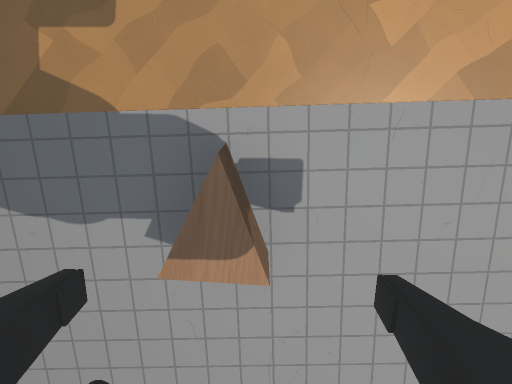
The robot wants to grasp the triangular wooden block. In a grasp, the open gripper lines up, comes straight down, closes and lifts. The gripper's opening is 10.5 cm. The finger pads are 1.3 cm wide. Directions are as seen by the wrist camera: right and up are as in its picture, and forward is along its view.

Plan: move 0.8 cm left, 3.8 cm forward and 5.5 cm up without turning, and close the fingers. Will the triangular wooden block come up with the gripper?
Yes

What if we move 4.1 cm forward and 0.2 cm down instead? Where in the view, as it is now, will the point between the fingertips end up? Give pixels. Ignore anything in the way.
[236, 267]

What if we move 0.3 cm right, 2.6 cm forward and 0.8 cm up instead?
[240, 253]
